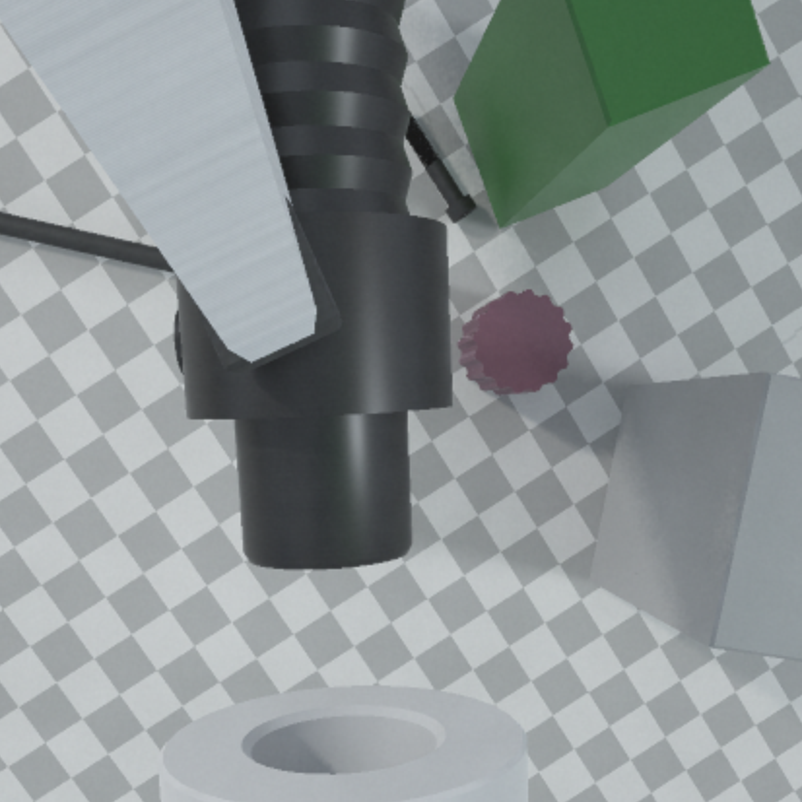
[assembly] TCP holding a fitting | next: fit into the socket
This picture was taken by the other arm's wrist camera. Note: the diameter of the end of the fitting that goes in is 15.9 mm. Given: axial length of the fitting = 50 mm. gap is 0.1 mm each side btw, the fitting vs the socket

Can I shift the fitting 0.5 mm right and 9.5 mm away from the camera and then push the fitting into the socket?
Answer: Not yet. That move goes the wrong way. Shift the fitting 0.5 mm right and 9.5 mm towards the camera. Then push it straight in.

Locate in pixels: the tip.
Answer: (328, 554)

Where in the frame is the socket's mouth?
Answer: (343, 736)

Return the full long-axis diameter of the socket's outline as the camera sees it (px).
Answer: 186

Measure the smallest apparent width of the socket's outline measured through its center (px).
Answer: 62

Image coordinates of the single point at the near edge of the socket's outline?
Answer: (345, 770)

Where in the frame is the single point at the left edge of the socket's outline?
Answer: (250, 742)

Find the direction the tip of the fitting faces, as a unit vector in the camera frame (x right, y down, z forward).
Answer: [0.04, 0.98, 0.17]

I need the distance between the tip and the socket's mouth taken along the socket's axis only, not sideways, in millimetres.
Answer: 14.6

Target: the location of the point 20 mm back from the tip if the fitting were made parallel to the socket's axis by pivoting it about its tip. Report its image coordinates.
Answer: (317, 337)

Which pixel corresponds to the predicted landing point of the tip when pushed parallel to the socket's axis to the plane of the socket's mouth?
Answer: (336, 704)
